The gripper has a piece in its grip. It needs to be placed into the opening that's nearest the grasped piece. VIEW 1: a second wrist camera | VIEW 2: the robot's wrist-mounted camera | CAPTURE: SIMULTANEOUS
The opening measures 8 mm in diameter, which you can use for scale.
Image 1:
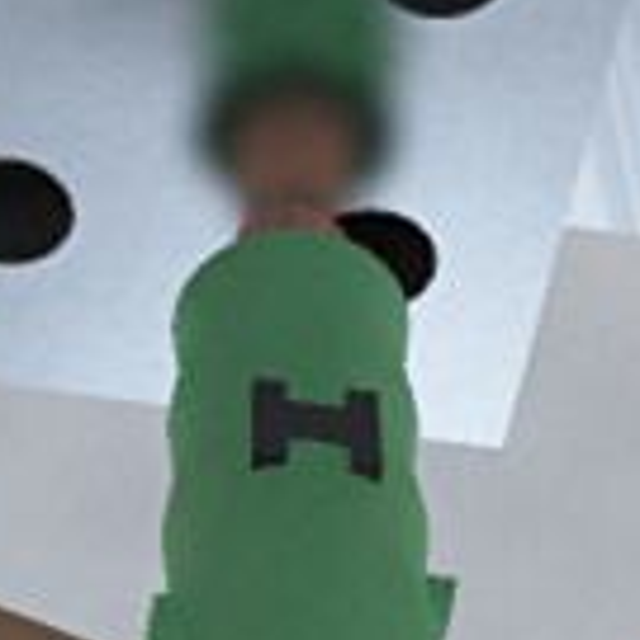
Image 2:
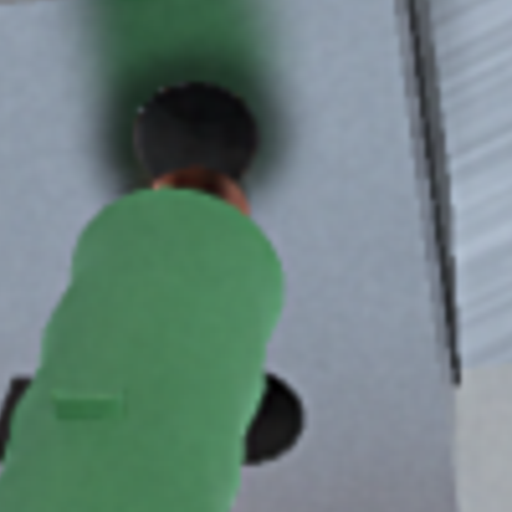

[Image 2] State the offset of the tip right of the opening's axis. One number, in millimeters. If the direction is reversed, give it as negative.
0.6

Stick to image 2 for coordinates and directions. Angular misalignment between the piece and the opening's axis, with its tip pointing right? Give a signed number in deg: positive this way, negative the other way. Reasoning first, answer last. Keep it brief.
Tip at x=199, y=210
30 mm back along its center line: x=119, y=469
If it were straight, that would be at x=174, y=471
The difference has a component of 54.9 px left
At about 17.1 px/mm, that's 54.9 / 17.1 = 3.2 mm
Its back end leans asin(3.2 / 30) = 6° that way, so its tip points right
Answer: 6

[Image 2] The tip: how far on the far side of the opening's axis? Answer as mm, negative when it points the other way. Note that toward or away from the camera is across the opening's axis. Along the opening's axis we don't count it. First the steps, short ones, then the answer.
Image 2: tip at x=199, y=210, opening at x=196, y=137
Image 1: tip at x=289, y=247, opening at x=370, y=261
Let g be the gap along the axis, d the offset away from image 2's camera, and s the offset to the right in image 2
s ≈ 0.6 mm
In image 2 it looks 4.8 mm out along the axis: 0.49 g + 0.87 d = 4.8
In image 1 it looks -0.9 mm out along the axis: 0.62 g - 0.32 d + 0.72 s = -0.9
Solving: g = 0.5 mm, d = 5.2 mm
Answer: 5.2

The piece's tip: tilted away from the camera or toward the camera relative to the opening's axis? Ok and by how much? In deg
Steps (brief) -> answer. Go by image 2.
Tip at x=199, y=210
30 mm back along its center line: x=119, y=469
If it were straight, that would be at x=174, y=471
The difference has a component of 5.2 px away from the camera
At about 13.84 px/mm, that's 5.2 / 13.84 = 0.4 mm
Its back end leans asin(0.4 / 30) = 1° that way, so its tip points toward the camera
Answer: toward, 1 degree
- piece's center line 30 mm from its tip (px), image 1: x=296, y=554
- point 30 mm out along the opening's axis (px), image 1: x=374, y=611
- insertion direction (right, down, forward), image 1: [-0.02, -0.57, 0.82]
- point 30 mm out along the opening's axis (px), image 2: x=171, y=392
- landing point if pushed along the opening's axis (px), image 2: x=199, y=206
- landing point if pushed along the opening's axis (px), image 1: x=289, y=242
